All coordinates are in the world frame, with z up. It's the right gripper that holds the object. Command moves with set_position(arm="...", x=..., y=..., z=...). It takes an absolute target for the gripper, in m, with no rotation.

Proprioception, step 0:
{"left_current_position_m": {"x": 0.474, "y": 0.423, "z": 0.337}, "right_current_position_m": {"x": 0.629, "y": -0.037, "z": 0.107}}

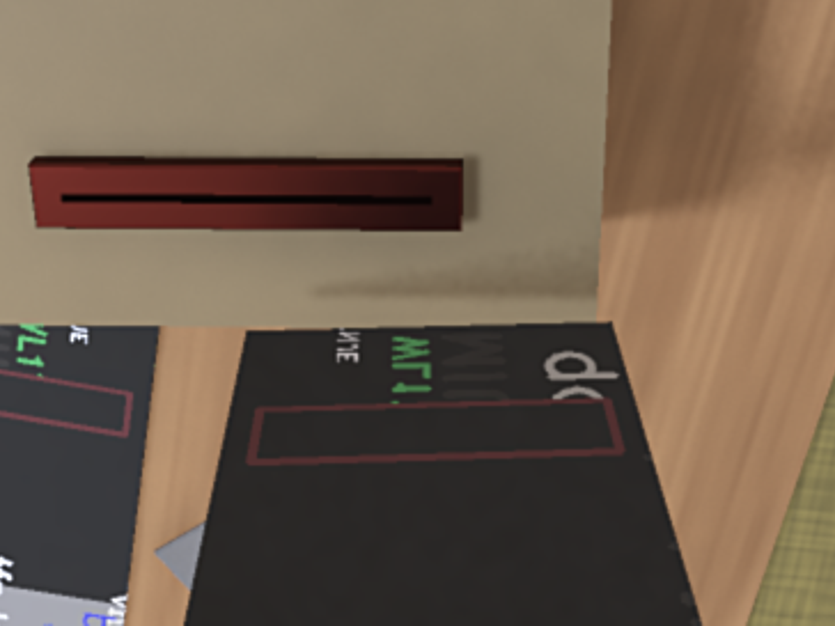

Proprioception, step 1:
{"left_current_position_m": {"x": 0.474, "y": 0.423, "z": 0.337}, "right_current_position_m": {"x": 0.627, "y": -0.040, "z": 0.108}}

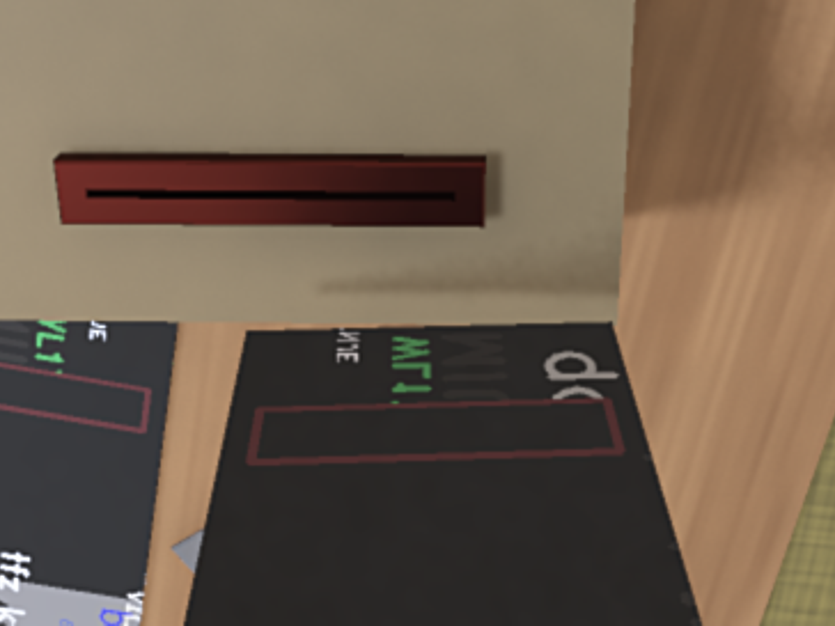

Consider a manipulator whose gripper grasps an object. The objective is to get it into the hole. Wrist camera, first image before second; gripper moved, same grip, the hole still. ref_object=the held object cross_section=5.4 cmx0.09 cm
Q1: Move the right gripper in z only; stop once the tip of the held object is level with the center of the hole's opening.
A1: set_position(arm="right", x=0.627, y=-0.040, z=0.103)

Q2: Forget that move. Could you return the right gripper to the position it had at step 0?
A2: set_position(arm="right", x=0.629, y=-0.037, z=0.107)
